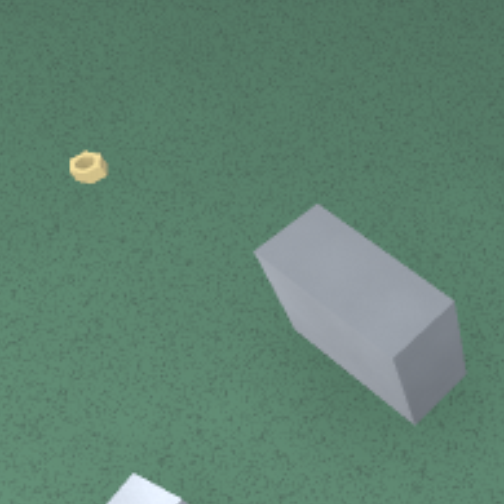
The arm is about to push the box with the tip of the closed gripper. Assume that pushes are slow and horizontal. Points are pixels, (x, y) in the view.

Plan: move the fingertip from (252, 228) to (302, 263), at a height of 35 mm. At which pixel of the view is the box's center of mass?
(367, 316)

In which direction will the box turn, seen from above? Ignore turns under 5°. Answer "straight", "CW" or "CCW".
straight
